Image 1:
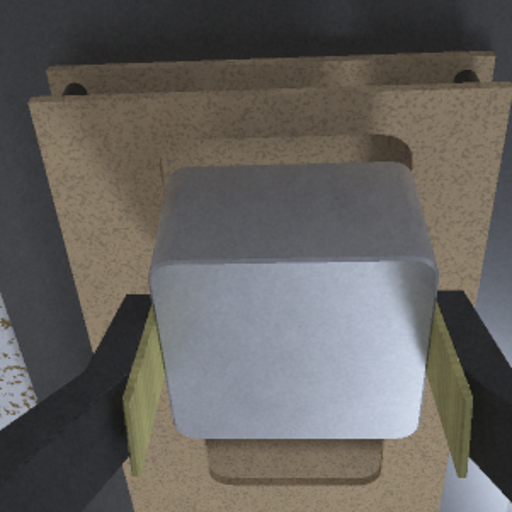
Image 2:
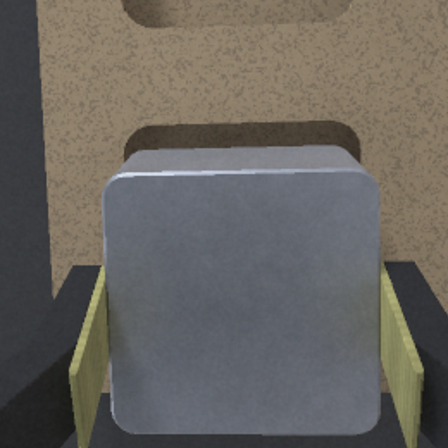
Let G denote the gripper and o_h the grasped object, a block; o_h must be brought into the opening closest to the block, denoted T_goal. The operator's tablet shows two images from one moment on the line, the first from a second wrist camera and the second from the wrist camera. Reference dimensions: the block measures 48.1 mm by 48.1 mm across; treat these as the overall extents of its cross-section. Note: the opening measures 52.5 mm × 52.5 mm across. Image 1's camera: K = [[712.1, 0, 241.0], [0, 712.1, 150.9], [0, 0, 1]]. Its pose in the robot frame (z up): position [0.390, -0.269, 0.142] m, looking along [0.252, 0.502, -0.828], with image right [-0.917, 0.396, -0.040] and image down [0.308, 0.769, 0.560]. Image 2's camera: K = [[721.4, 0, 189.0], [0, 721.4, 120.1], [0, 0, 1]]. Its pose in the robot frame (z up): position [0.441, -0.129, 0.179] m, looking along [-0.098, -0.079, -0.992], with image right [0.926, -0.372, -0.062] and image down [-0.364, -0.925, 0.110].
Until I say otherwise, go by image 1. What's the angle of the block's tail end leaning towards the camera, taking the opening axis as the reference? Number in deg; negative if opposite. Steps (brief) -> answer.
If it were straight, the block would be seen about 42° from end-on
It's seen about 42° from end-on
Its tail end leans 42 - 42 = 0°
Answer: 0
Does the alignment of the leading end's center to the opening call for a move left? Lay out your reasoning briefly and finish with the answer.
Leading end at [290, 255], opening at [287, 235]
Gap along the axis ≈ 8.6 mm
Pushed straight in, it lands at [290, 229]
Its miss has a component of 3.4 px right
Scale that way ≈ 4.5 px/mm
Offset = 3.4 / 4.5 = 0.8 mm
Answer: Yes
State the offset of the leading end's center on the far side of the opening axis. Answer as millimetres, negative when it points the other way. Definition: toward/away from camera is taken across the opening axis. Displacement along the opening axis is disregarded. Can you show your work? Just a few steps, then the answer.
Image 1: leading end at [290, 255], opening at [287, 235]
Image 2: leading end at [240, 258], opening at [243, 239]
Let g be the gap along the axis, d the offset away from image 1's camera, and s the offset to the right in image 1
s ≈ 0.8 mm
In image 1 it looks 4.2 mm out along the axis: 0.65 g + 0.76 d = 4.2
In image 2 it looks 4.1 mm out along the axis: 0.27 g - 0.96 d - 0.02 s = 4.1
Solving: g = 8.6 mm, d = -1.9 mm
Answer: -1.9
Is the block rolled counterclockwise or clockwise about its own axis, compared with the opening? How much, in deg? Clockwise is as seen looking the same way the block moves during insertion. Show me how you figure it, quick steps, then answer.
Across its leading end, its midline runs from [180, 257] to [403, 253]
Matched to the opening, that would run from [180, 257] to [403, 253]
So it's rolled about 0°
Answer: 0 degrees
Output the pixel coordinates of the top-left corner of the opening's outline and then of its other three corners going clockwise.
[155, 140], [415, 133], [398, 316], [182, 319]
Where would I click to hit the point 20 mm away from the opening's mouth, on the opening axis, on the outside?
[288, 301]
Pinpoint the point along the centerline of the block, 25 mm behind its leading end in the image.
[293, 348]
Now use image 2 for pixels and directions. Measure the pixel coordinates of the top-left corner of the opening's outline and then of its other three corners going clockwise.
[122, 125], [361, 119], [363, 350], [132, 352]
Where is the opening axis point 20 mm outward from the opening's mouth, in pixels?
[244, 266]
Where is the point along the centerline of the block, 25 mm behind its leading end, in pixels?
[241, 301]
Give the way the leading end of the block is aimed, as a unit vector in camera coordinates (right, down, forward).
[0.06, -0.11, 0.99]
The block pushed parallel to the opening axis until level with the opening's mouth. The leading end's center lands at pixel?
[240, 247]
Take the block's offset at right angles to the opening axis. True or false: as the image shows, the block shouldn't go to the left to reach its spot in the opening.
True
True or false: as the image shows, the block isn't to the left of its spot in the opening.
False
